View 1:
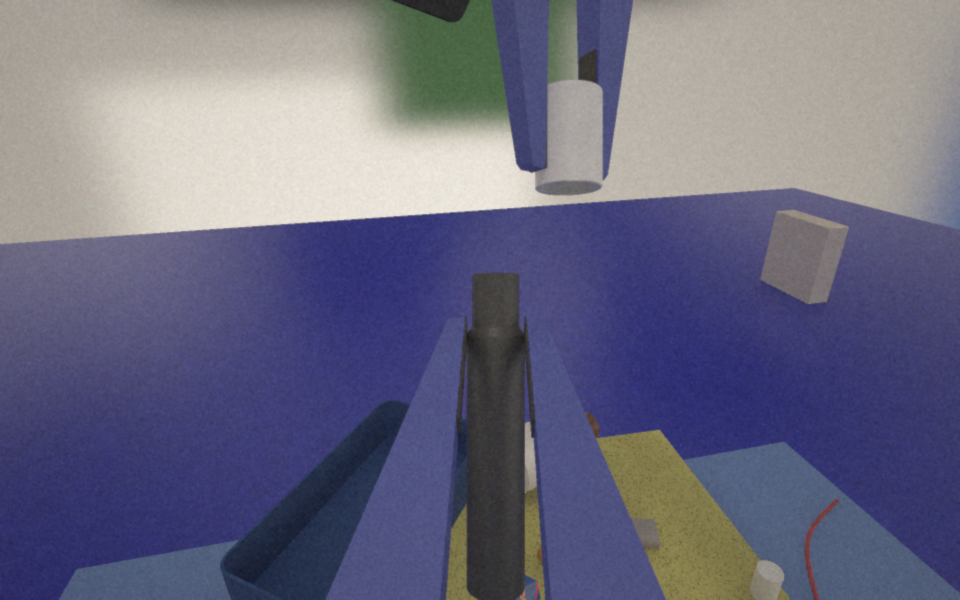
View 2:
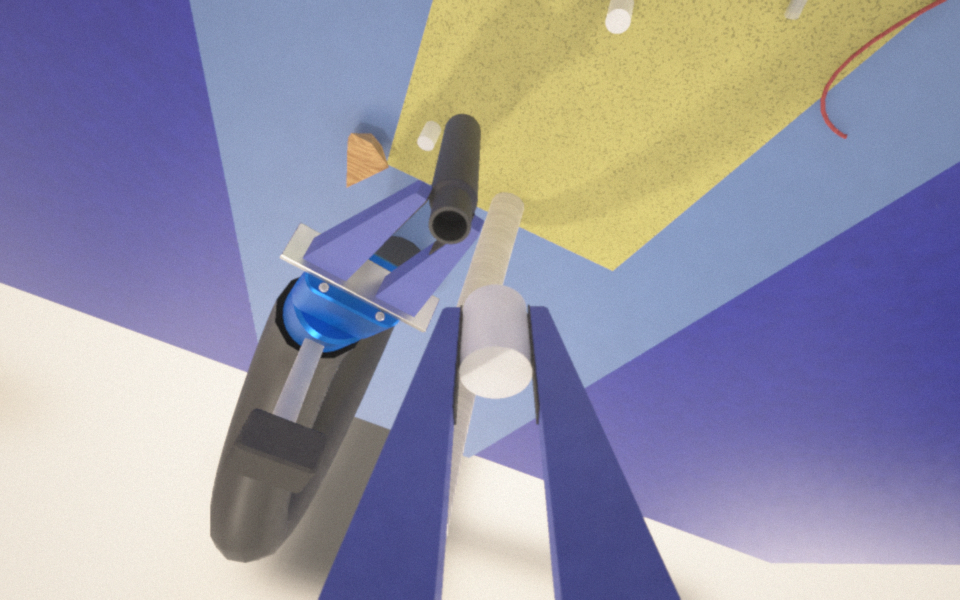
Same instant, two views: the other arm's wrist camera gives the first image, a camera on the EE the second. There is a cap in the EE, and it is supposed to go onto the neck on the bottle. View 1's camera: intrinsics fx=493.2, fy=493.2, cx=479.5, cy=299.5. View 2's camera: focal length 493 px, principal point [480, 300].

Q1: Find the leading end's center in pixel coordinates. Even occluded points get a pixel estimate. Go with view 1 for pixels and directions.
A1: [568, 188]
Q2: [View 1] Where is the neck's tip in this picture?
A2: [495, 273]
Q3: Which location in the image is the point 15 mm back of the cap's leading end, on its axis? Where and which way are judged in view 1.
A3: [568, 135]
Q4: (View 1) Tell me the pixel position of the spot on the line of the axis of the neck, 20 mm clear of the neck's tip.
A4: [495, 205]
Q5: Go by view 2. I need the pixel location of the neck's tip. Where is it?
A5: [449, 226]
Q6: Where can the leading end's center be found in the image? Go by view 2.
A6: [494, 309]
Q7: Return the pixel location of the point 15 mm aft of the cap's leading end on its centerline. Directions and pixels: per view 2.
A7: [495, 343]
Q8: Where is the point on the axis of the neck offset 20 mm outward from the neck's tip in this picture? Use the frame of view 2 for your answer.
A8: [445, 259]
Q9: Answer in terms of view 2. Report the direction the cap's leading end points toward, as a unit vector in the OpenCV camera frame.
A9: [0.02, -0.60, 0.80]
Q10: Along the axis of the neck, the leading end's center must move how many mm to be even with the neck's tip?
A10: 23.8 mm
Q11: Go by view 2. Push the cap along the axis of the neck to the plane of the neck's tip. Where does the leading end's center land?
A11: [494, 265]
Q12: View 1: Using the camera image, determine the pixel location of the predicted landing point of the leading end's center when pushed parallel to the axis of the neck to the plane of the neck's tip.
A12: [568, 273]
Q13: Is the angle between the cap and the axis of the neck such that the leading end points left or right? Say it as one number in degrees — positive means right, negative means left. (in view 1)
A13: 0.0
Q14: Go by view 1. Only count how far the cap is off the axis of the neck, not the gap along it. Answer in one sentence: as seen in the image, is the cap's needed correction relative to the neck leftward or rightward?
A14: Its needed correction is leftward.
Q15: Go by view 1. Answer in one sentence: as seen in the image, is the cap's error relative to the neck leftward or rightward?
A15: Its error is rightward.
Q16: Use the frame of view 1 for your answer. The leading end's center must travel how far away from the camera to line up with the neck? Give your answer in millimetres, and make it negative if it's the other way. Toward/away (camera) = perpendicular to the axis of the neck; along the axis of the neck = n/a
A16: 2.3
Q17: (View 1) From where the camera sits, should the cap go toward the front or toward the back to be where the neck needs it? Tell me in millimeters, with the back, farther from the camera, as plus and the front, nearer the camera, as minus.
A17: +2.3 mm
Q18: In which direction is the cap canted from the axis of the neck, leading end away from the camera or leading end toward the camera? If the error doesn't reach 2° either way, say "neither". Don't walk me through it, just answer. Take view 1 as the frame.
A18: neither
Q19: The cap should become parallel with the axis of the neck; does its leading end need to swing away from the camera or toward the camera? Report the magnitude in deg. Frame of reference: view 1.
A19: 0.0°
